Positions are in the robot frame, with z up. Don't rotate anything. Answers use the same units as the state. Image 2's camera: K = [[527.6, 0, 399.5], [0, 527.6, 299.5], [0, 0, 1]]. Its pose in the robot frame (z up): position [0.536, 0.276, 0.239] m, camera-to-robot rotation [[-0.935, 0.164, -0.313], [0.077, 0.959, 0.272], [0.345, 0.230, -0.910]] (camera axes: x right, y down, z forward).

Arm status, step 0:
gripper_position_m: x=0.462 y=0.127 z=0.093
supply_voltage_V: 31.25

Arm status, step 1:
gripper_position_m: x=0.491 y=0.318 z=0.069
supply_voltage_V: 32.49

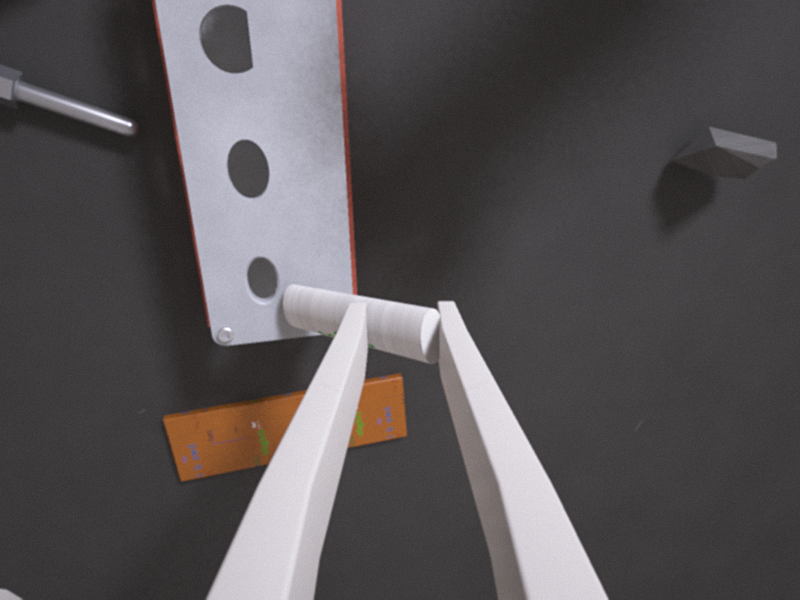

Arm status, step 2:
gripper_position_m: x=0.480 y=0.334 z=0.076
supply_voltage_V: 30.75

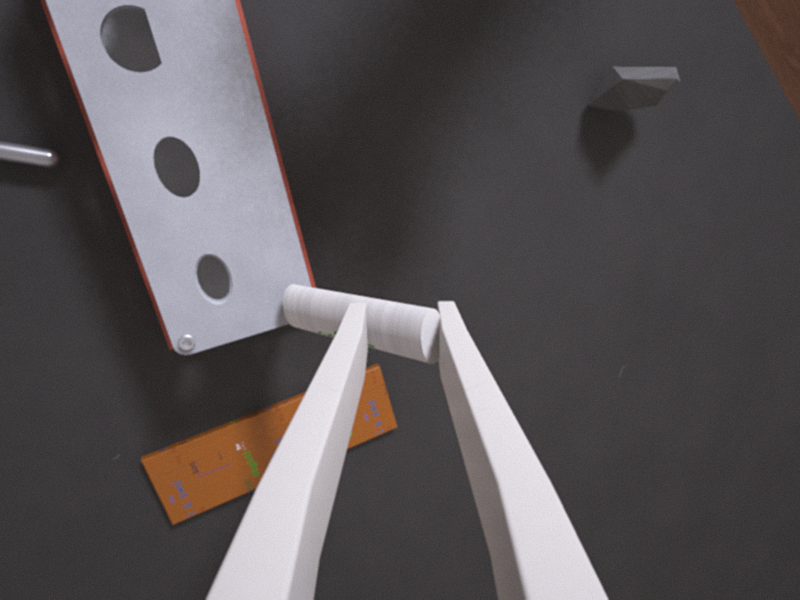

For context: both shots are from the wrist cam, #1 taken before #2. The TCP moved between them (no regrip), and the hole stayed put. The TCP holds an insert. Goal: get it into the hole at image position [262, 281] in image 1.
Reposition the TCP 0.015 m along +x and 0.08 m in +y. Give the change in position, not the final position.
x=0.015 y=0.080 z=0.000

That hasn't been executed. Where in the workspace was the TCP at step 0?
x=0.462 y=0.127 z=0.093
